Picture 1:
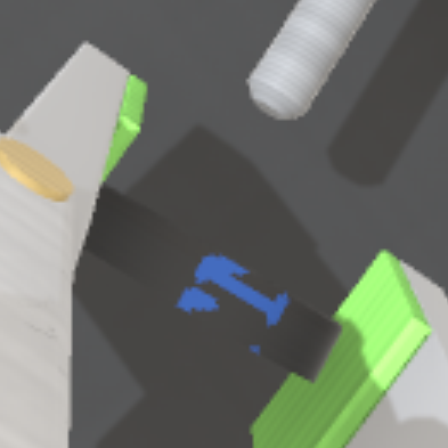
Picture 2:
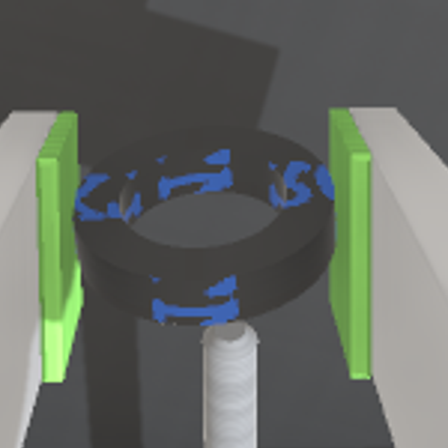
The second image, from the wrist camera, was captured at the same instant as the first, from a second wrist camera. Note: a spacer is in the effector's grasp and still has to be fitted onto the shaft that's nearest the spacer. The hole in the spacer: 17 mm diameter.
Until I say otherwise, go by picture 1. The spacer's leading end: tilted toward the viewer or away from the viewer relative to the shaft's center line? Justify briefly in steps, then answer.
If it were straight, the spacer would be seen about 85° from end-on
It's seen about 89° from end-on
Its rear end leans 89 - 85 = 4° away from the viewer, so its leading end points toward the viewer
Answer: toward
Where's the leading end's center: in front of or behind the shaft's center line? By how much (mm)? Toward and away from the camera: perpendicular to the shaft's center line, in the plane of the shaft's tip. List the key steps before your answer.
Picture 1: leading end at (213, 250), shaft at (267, 109)
Picture 2: leading end at (206, 239), shaft at (229, 330)
Let g be the gap along the axis, d the offset away from picture 1's camera, and s the offset to the right in picture 1
s ≈ 2.6 mm
In picture 1 it looks 13.1 mm out along the axis: 0.98 g + 0.2 d = 13.1
In picture 2 it looks 8.8 mm out along the axis: 0.72 g + 0.68 d - 0.15 s = 8.8
Solving: g = 13.5 mm, d = -0.8 mm
Answer: 0.8 mm in front
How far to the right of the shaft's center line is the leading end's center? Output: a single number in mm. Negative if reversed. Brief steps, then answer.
Leading end at (213, 250), shaft at (267, 109)
Gap along the axis ≈ 13.6 mm
Pushed straight on, it lands at (292, 123)
Its miss has a component of 28.2 px to the right
Scale that way ≈ 10.92 px/mm
Offset = 28.2 / 10.92 = 2.6 mm
Answer: 2.6
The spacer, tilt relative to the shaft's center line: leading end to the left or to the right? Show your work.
Leading end at (213, 250)
10 mm back along its center line: (156, 351)
If it were straight, that would be at (151, 348)
The difference has a component of 6.0 px to the right
At about 11.55 px/mm, that's 6.0 / 11.55 = 0.5 mm
Its rear end leans asin(0.5 / 10) = 3° that way, so its leading end points to the left
Answer: left
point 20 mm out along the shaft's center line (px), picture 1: (148, 296)
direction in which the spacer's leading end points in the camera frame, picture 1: [0.50, -0.84, 0.20]
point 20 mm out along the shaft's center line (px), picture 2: (229, 180)
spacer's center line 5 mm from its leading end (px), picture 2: (203, 198)
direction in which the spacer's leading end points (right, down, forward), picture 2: [0.08, 0.92, 0.38]
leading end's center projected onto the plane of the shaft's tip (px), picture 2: (208, 339)
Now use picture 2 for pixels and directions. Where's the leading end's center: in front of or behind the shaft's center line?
in front
